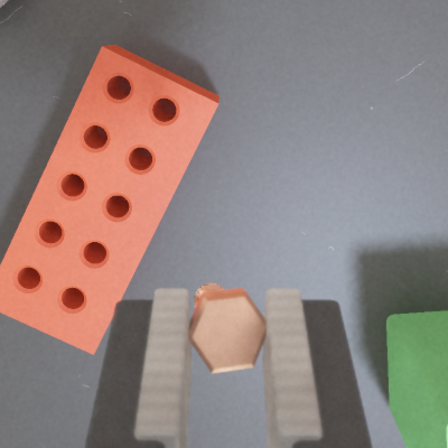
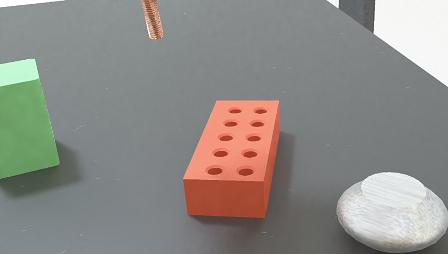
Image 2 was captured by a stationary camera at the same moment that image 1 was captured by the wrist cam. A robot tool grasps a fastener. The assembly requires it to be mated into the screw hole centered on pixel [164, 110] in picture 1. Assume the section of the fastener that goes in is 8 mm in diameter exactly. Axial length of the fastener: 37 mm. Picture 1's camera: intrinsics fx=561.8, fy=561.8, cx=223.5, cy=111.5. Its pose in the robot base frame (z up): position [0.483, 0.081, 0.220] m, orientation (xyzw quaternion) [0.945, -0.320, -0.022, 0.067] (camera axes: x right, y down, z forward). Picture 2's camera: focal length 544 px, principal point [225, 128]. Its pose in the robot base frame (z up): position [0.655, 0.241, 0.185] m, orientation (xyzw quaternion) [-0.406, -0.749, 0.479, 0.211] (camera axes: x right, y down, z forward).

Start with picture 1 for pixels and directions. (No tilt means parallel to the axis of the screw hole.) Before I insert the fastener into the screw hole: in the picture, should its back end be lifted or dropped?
Dropped
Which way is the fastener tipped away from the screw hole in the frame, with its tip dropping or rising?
dropping
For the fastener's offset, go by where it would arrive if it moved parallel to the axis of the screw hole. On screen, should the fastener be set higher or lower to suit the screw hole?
higher
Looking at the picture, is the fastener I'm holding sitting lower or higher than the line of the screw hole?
lower
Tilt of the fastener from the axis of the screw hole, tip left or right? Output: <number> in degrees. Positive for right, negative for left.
-6
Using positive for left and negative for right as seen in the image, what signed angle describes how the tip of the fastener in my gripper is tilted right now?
6°
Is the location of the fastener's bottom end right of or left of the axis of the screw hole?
right
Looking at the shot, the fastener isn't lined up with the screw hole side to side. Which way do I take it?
Left
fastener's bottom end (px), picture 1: [210, 300]
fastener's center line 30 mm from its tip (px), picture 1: [224, 324]
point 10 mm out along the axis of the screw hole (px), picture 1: [160, 114]
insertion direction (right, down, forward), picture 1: [0.00, -0.14, 0.99]
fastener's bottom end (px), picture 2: [156, 35]
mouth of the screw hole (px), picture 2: [214, 169]
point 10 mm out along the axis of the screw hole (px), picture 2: [213, 154]
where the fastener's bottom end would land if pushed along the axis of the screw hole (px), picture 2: [171, 148]
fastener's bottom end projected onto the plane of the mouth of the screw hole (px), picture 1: [215, 205]
